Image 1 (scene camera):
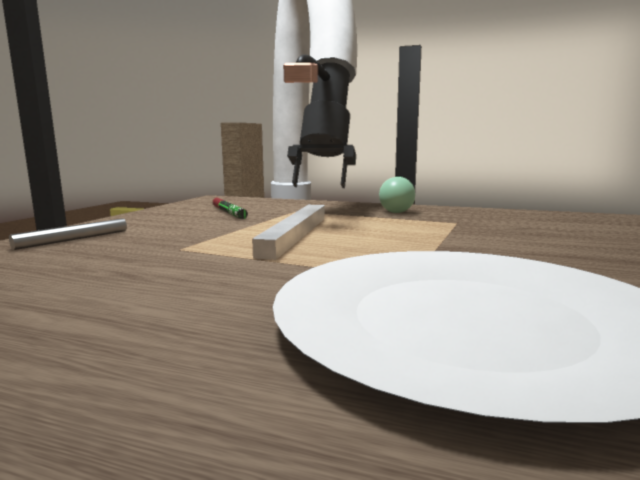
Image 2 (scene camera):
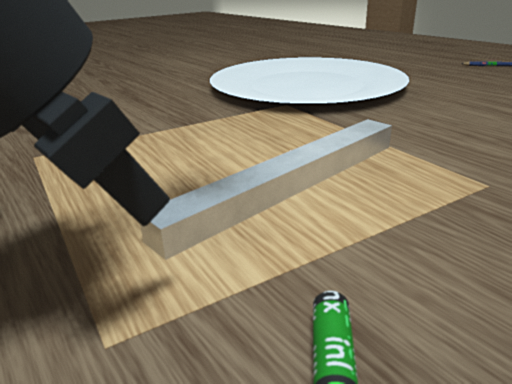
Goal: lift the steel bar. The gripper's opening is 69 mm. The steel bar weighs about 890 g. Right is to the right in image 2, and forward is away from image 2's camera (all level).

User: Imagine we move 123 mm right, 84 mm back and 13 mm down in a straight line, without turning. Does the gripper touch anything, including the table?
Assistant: No.
